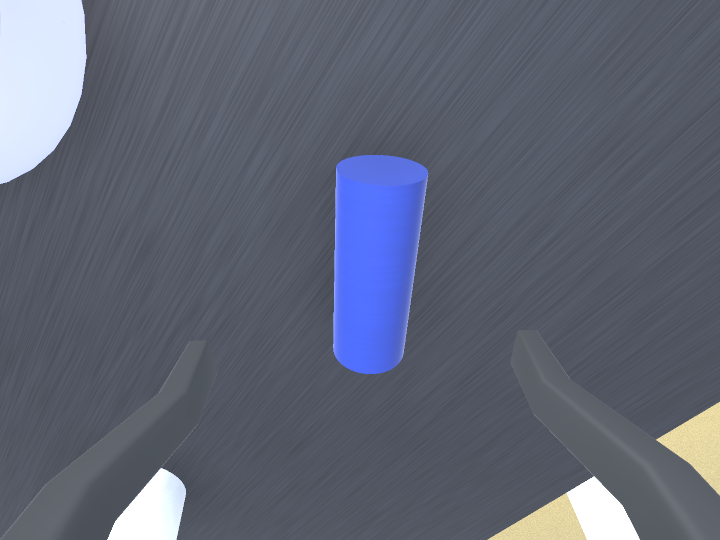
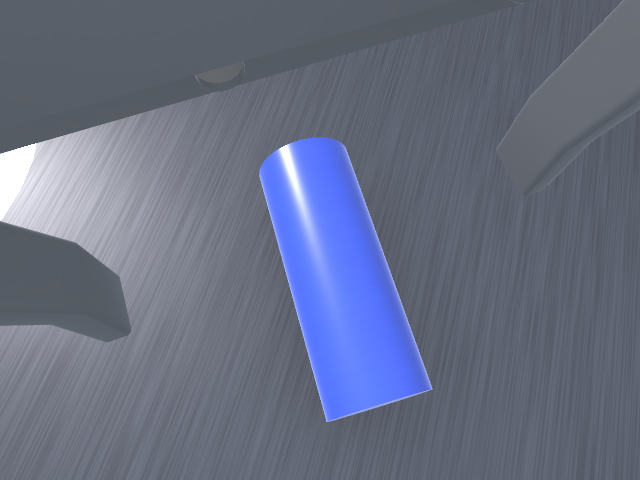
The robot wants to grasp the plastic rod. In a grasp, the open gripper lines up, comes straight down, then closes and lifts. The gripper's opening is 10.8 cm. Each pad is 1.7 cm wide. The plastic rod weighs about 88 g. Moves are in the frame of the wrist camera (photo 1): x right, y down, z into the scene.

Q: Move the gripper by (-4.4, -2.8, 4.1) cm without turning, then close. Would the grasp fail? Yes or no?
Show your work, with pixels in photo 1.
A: Open fingertips: (148, 277) and (384, 269)
Their height above the table: 1.8 cm
Way in: a finger hits the plastic rod at (387, 278).
Answer: Yes
